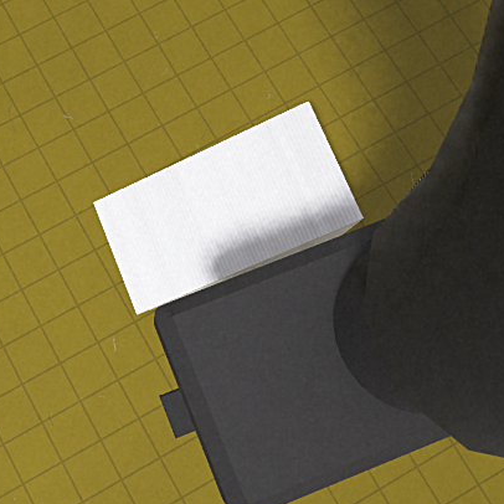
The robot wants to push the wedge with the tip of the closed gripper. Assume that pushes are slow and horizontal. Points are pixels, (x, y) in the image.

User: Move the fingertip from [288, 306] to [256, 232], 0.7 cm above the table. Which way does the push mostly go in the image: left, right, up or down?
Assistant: up

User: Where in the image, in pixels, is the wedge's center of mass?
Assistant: [247, 203]

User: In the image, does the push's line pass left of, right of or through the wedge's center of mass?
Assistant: Through it

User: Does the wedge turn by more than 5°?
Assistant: No.
